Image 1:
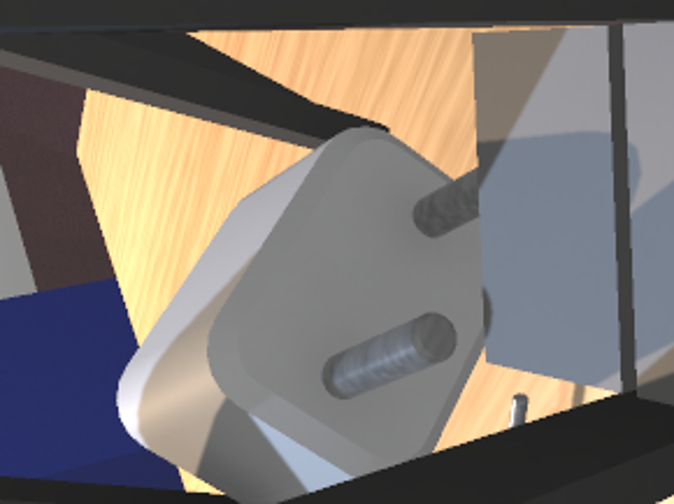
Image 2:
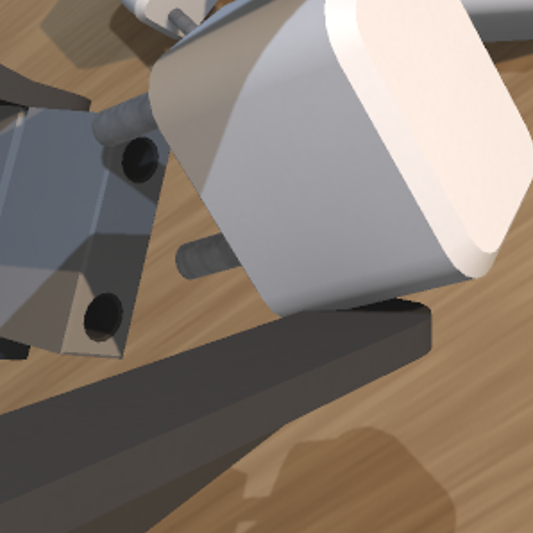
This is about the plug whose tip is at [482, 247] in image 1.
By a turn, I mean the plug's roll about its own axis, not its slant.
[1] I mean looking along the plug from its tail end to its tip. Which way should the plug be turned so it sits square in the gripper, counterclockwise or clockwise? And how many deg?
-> clockwise, 23°

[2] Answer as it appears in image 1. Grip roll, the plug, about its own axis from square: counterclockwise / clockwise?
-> clockwise

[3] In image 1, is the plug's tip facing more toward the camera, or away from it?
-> toward

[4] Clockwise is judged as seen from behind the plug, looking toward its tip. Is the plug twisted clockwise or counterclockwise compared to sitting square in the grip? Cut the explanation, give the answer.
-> counterclockwise
